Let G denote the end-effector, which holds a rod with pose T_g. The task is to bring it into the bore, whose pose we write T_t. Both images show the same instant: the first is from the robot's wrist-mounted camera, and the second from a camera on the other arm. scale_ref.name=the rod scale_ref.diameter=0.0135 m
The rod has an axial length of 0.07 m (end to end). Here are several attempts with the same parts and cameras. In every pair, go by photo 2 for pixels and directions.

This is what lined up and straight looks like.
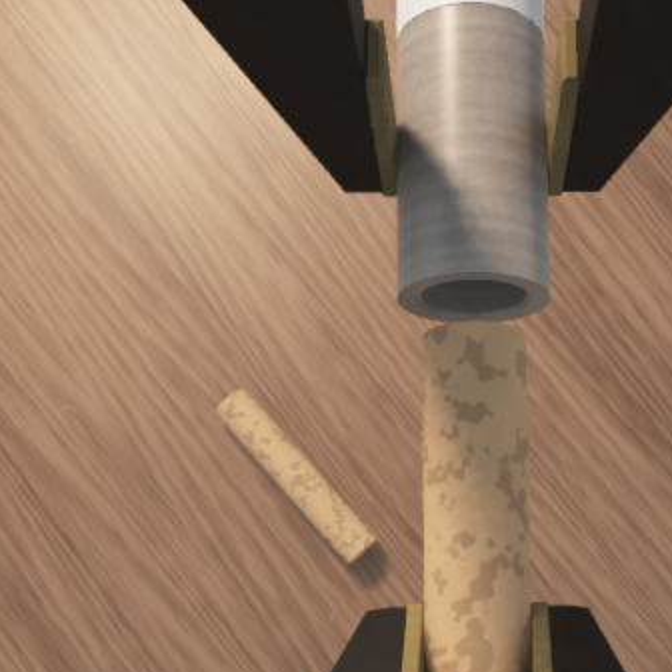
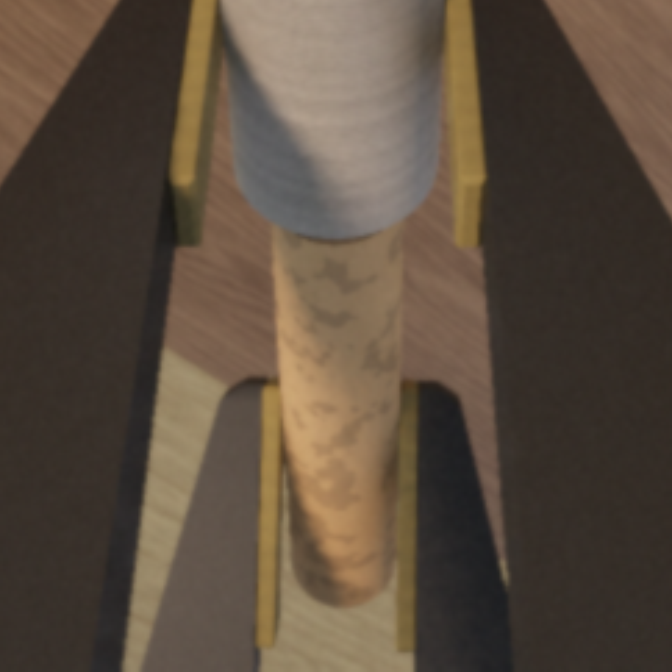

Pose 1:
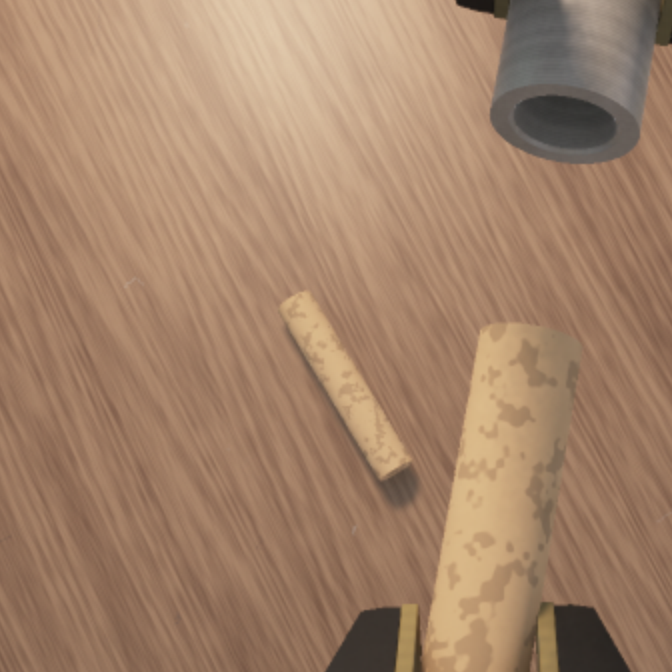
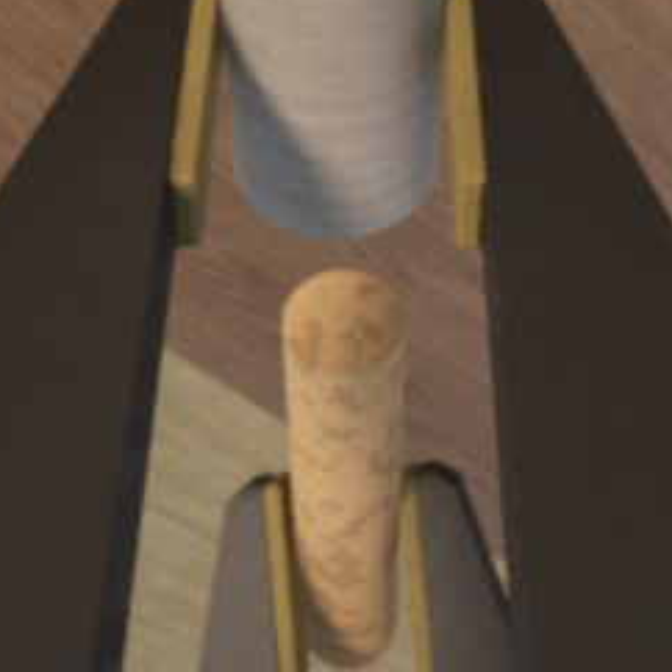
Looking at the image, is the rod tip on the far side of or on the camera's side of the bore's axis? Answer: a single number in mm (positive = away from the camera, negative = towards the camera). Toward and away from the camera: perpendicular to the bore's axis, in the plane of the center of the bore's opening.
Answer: 2.0

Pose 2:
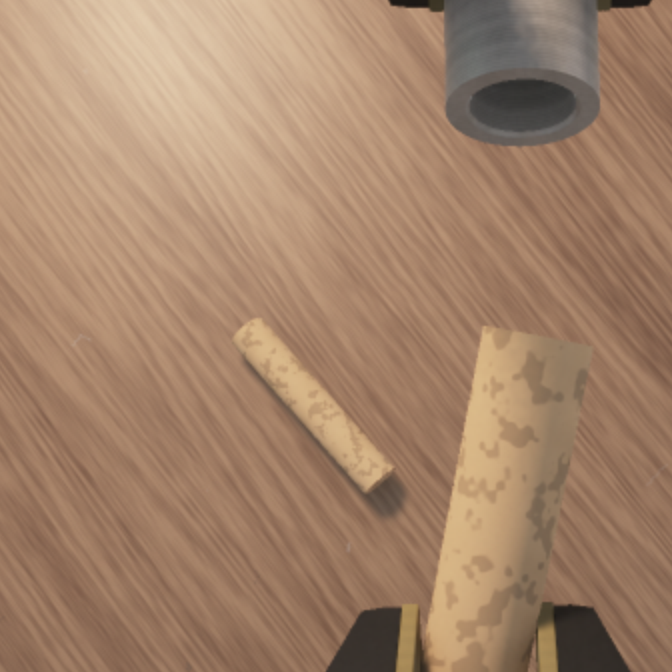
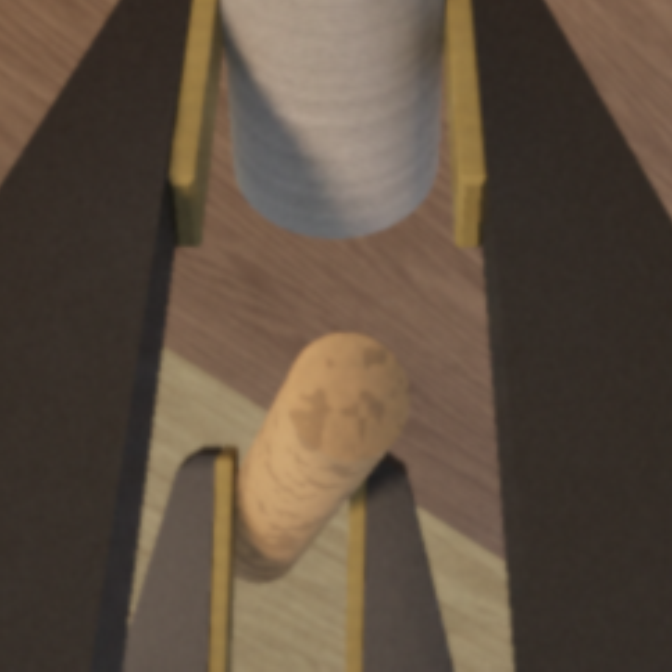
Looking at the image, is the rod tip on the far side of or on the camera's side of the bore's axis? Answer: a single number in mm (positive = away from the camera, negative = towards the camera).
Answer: -5.3

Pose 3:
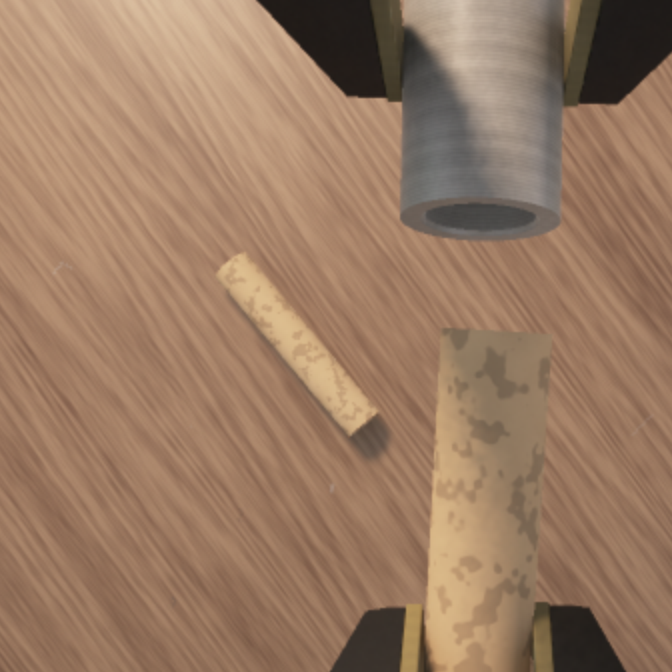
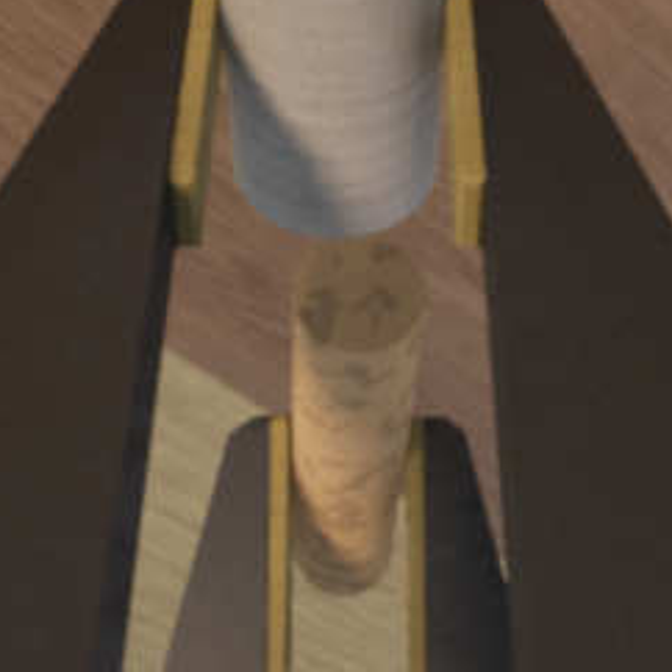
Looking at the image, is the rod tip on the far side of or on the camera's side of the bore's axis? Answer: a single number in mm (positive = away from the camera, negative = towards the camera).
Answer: -4.9

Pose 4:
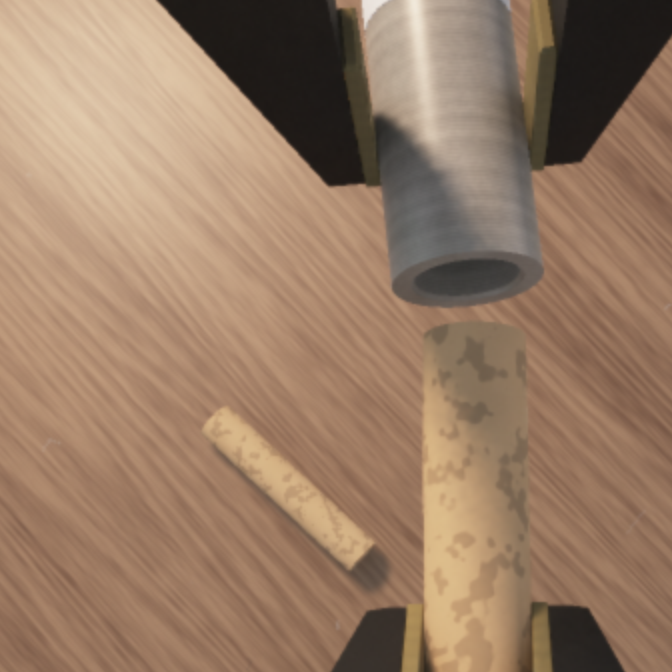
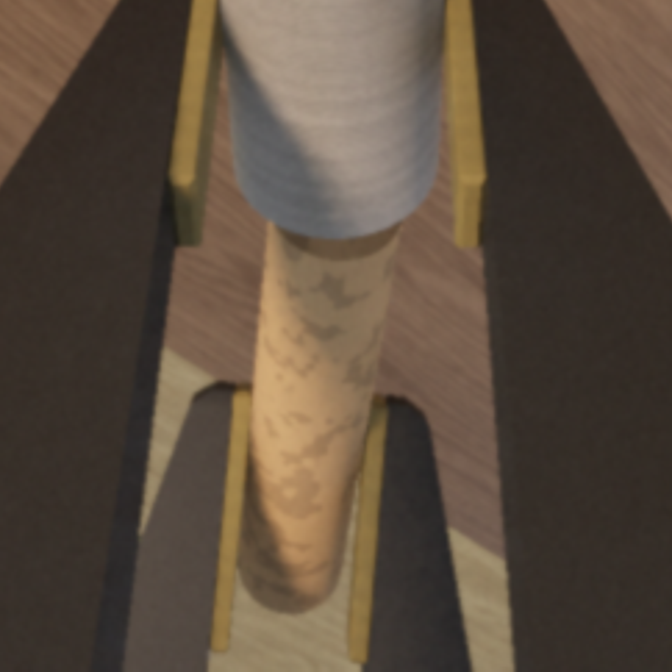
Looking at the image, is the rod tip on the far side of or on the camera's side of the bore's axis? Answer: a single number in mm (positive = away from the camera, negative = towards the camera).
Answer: 0.2

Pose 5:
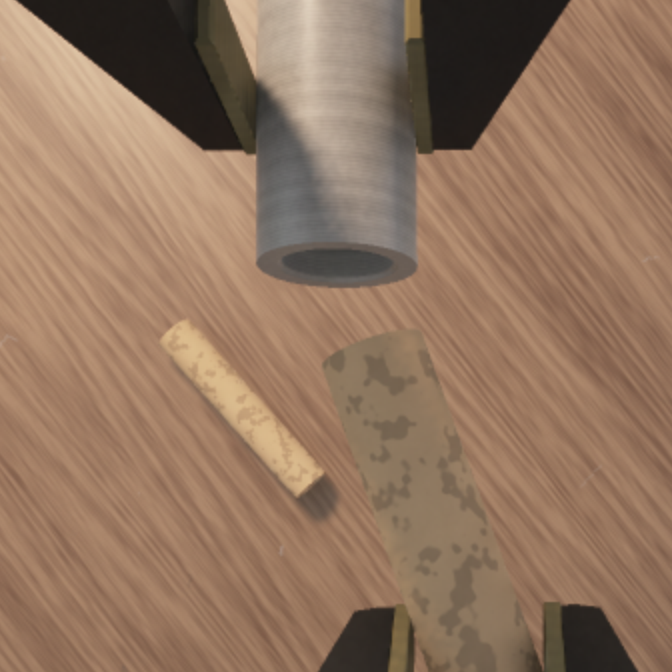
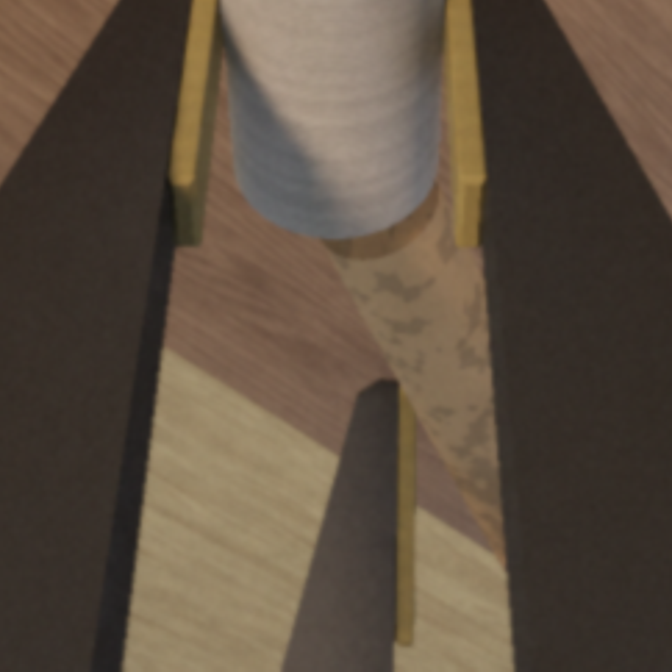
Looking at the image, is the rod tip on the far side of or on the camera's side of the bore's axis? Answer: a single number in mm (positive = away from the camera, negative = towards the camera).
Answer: 2.3
